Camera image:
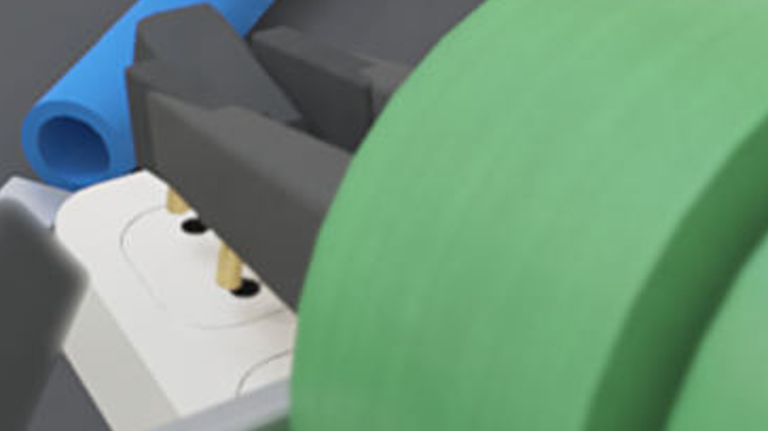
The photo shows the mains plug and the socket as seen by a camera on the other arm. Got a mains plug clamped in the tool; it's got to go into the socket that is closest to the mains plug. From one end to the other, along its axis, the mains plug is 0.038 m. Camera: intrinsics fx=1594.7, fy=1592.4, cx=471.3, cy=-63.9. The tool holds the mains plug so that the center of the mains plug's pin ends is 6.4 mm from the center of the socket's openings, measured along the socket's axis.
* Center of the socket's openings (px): (219, 256)
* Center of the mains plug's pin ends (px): (201, 244)
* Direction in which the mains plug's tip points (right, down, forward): [-0.18, 0.84, 0.51]
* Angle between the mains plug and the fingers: 67°
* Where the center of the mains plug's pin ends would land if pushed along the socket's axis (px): (201, 275)
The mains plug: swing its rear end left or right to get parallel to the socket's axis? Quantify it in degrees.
5° left
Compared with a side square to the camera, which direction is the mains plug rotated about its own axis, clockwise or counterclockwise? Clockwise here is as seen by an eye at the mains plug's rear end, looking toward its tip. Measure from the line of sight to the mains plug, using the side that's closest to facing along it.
Counterclockwise
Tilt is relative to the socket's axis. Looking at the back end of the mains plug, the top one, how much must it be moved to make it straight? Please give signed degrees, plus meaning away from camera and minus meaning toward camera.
+5°
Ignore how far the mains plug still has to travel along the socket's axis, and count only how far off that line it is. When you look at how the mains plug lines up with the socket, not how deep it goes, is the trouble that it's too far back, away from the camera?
No
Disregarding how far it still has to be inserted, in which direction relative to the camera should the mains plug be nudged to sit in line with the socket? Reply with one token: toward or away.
away
